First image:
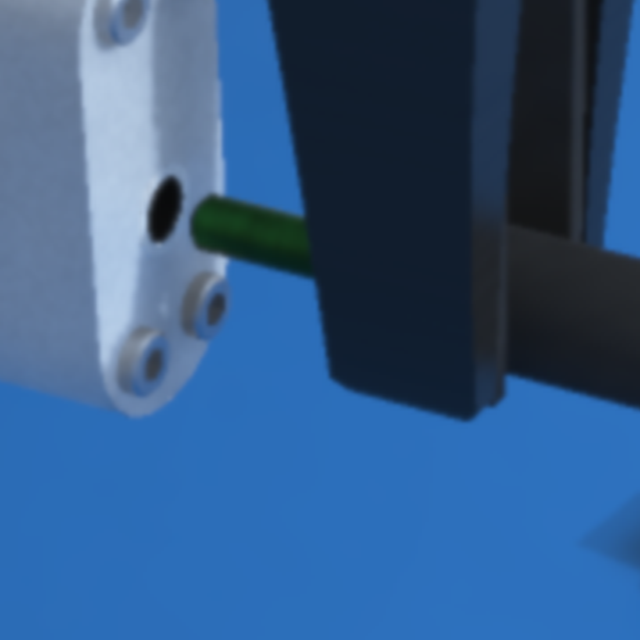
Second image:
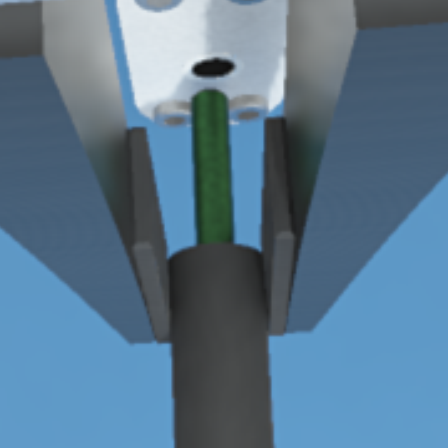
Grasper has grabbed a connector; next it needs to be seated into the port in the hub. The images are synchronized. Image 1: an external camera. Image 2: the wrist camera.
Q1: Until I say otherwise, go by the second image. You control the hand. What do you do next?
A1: Move the connector 1 mm right. Then guide it straight in.
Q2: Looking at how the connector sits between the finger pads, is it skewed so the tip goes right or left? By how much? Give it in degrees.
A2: Right, 1.6°
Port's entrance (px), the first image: (164, 209)
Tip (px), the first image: (200, 220)
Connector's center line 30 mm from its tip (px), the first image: (605, 324)
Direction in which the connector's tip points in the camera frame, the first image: [-0.93, -0.23, 0.29]
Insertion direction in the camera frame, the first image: [-0.94, -0.23, 0.26]
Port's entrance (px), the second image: (213, 67)
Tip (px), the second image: (209, 94)
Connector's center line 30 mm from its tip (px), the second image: (221, 377)
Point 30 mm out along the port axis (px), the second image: (234, 346)
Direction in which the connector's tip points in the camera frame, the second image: [-0.03, -0.95, 0.31]
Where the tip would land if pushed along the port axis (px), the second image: (207, 67)
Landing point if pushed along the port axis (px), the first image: (159, 209)
